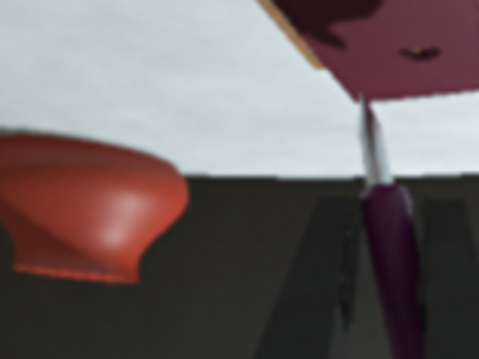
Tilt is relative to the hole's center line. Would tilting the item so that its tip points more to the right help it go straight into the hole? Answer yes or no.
yes
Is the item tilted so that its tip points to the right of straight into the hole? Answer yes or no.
no
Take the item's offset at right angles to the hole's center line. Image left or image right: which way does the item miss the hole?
Image left
